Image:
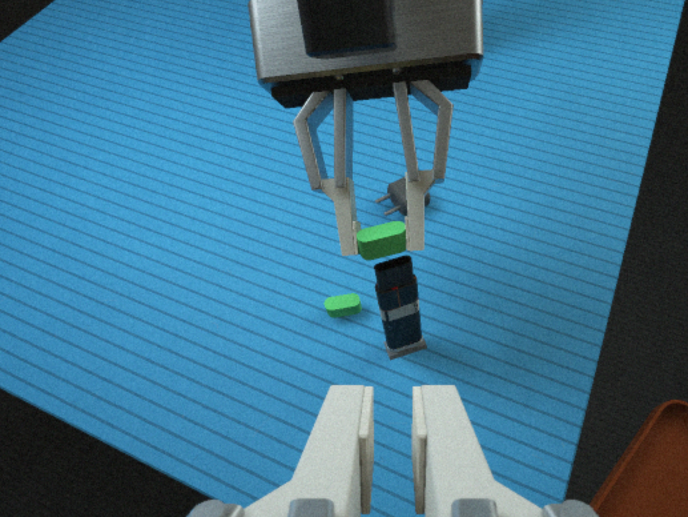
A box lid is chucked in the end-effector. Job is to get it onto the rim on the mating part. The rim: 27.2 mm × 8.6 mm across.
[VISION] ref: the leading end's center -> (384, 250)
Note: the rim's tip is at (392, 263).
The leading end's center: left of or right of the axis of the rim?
left
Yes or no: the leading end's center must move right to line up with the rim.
yes
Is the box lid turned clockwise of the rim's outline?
Yes.
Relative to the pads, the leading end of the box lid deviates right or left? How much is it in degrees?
0.0 degrees
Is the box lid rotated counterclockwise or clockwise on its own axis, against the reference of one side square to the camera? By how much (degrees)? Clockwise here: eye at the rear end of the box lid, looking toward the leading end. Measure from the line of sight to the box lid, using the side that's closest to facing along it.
counterclockwise, 6.5 degrees
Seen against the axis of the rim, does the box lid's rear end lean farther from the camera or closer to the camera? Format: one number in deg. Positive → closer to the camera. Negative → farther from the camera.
-2.9
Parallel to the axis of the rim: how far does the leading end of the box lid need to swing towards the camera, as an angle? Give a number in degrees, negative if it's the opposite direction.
-2.9
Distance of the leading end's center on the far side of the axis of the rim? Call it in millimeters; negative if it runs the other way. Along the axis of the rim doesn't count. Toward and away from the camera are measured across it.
1
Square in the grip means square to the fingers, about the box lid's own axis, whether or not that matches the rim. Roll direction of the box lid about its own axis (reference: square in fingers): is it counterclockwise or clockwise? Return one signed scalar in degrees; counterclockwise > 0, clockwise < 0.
14.8
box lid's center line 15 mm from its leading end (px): (381, 232)
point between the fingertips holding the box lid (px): (384, 252)
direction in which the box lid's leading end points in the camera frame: [0.11, 0.63, 0.77]
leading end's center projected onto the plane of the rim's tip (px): (386, 263)
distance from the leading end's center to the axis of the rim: 4 mm
